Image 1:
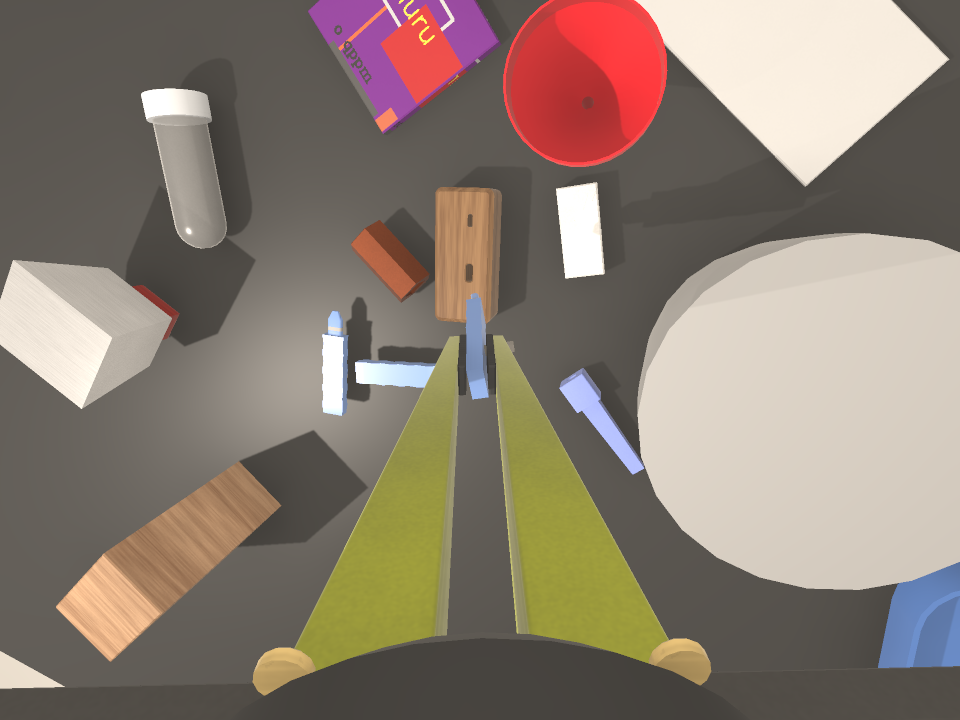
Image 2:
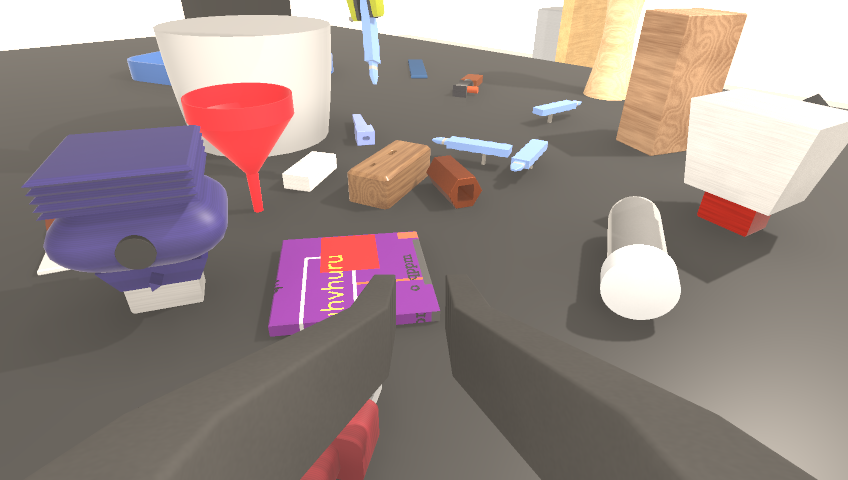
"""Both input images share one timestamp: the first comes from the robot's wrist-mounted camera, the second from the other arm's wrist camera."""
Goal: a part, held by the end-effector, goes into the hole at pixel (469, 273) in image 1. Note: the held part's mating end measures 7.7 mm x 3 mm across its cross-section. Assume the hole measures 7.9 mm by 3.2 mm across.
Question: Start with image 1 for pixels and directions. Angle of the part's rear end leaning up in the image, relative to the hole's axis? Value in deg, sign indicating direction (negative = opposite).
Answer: -18
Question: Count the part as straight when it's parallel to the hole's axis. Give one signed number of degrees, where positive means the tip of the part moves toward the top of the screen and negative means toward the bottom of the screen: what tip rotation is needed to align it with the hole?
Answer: -18
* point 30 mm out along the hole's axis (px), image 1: (450, 281)
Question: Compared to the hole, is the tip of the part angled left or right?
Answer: Left.
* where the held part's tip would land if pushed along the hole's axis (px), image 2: (376, 147)
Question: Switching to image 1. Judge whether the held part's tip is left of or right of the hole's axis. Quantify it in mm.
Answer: right, 12.6 mm
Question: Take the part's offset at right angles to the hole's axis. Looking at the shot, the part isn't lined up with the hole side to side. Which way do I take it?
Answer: Left
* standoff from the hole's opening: 38.6 mm
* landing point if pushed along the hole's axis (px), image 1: (496, 283)
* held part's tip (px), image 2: (374, 84)
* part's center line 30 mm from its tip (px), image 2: (370, 30)
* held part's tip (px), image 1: (475, 296)
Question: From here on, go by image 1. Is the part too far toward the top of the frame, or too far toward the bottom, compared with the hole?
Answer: Too far toward the bottom
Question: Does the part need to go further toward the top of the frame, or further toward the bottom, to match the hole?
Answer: Further toward the top
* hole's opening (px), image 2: (391, 152)
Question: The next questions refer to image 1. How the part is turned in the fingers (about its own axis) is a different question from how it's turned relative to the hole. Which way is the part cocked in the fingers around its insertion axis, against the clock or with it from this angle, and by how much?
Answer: Against the clock, 9°
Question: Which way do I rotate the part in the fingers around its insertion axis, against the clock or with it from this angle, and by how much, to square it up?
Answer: With the clock, 9°
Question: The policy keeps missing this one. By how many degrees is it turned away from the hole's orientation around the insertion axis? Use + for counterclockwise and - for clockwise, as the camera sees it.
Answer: 9°
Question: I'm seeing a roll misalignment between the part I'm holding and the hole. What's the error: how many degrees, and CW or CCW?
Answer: 9° CCW
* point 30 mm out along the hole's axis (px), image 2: (390, 103)
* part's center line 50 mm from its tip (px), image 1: (477, 373)
